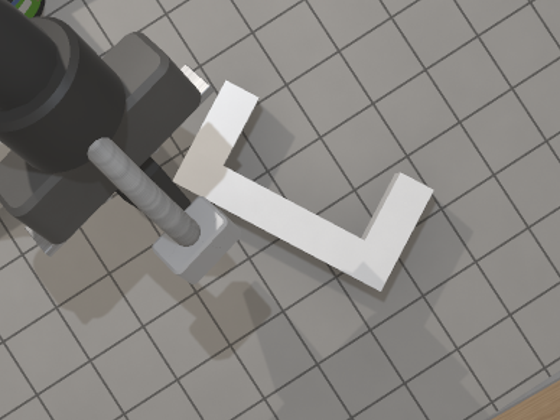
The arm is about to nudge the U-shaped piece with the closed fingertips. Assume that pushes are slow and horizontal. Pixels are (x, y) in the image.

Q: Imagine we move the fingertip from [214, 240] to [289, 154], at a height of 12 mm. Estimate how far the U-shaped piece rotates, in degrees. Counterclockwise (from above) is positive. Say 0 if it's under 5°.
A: -36
